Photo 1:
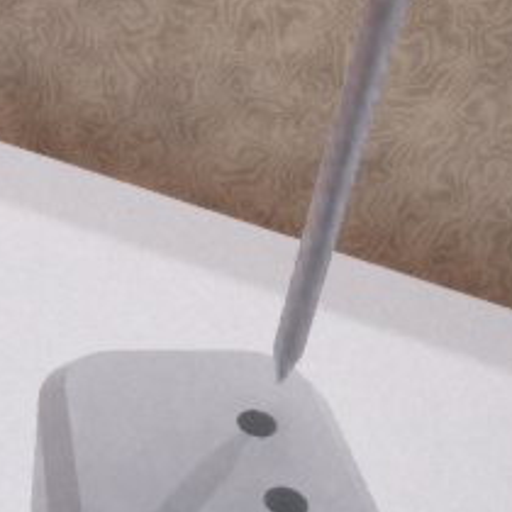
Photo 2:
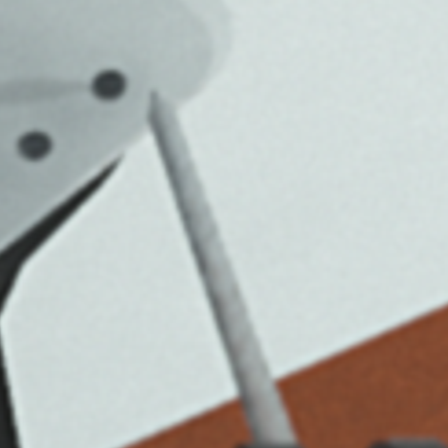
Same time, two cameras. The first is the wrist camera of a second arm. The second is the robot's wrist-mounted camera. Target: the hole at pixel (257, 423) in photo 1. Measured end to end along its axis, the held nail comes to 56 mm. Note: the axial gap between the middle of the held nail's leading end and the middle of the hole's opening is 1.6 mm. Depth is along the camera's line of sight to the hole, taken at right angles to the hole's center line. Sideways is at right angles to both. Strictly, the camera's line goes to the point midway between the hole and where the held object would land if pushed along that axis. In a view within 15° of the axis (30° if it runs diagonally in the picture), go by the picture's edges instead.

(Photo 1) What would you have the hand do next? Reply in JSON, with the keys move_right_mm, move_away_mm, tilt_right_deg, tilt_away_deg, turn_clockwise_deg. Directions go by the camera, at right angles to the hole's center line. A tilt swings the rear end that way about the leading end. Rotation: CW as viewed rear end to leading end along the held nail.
{"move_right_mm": -0.7, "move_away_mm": -3.0, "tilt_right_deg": 0, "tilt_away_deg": 0, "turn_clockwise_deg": 0}
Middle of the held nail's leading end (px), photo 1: (278, 384)
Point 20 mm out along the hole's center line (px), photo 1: (324, 174)
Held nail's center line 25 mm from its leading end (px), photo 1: (372, 48)
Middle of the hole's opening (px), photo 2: (108, 85)
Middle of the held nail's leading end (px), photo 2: (153, 91)
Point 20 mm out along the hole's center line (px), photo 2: (160, 258)
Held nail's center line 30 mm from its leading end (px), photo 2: (253, 382)
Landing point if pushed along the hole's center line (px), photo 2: (149, 79)
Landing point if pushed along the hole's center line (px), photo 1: (273, 400)
